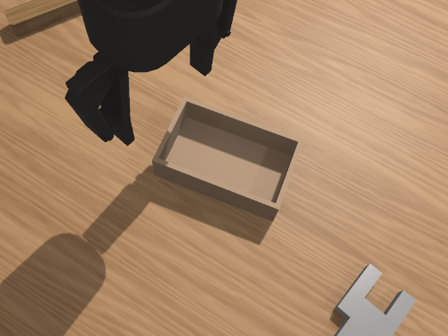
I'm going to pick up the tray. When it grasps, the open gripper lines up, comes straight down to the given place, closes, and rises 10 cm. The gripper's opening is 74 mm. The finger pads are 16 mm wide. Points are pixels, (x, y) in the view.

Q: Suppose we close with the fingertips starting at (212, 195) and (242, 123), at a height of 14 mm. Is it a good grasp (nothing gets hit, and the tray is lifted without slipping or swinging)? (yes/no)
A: yes
